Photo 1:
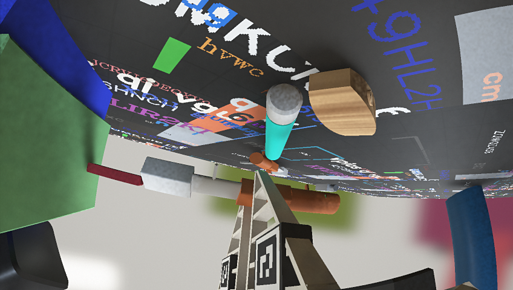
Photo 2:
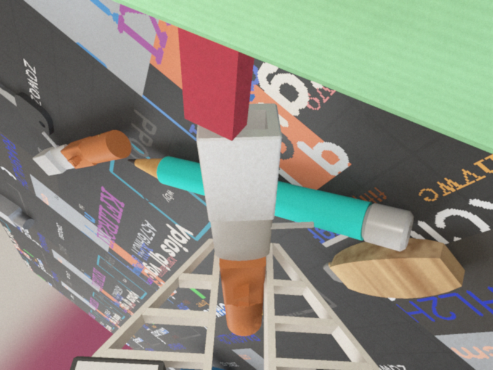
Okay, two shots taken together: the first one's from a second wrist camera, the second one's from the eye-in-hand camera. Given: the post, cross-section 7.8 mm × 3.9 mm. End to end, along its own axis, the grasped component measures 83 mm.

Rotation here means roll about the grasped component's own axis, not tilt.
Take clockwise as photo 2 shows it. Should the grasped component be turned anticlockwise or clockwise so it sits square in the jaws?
Clockwise
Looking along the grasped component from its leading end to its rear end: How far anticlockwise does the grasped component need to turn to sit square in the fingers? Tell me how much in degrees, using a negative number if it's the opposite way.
-4
